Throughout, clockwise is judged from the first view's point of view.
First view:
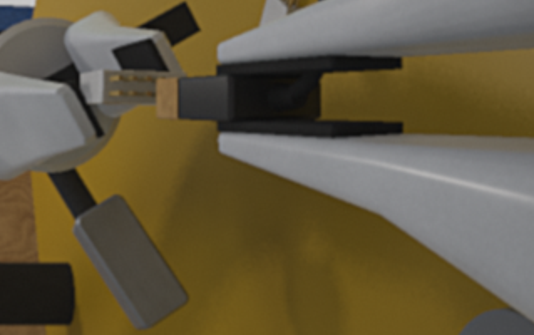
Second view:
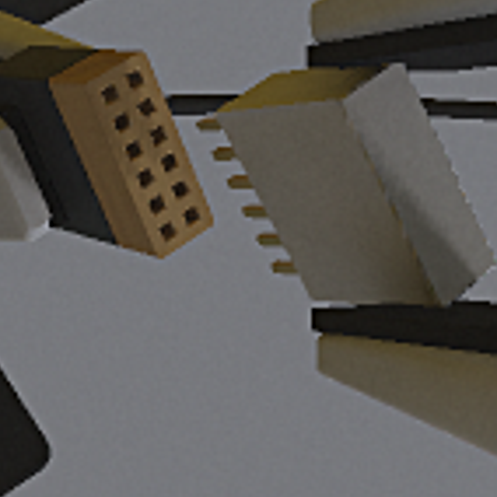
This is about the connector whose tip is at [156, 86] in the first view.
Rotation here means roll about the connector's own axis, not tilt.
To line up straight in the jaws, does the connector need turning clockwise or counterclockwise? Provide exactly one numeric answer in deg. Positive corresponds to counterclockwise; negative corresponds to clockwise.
30.4
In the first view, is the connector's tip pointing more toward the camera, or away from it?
toward
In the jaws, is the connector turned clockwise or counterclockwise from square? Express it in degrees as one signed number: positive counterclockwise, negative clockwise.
-30.4
